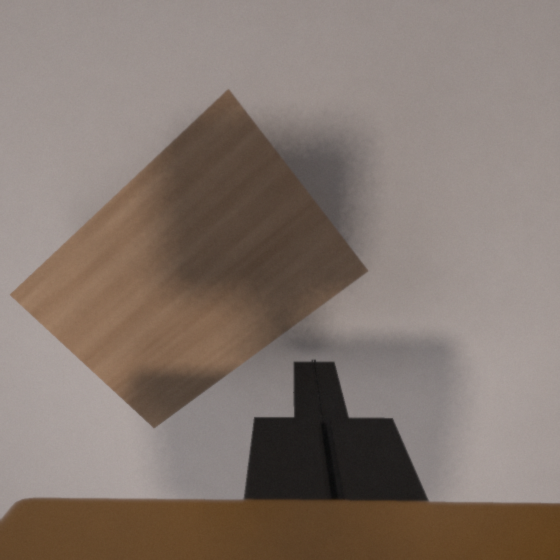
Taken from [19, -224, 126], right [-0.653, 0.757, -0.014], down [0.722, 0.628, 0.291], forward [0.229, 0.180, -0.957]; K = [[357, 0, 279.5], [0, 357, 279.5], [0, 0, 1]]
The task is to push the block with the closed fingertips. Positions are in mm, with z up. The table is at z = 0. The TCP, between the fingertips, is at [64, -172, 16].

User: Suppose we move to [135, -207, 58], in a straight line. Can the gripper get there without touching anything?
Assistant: Yes.

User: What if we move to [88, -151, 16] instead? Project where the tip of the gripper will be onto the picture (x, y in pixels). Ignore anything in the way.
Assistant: [311, 446]

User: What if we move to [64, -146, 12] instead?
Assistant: [363, 409]

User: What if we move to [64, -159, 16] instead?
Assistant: [338, 394]

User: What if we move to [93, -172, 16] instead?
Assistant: [261, 425]
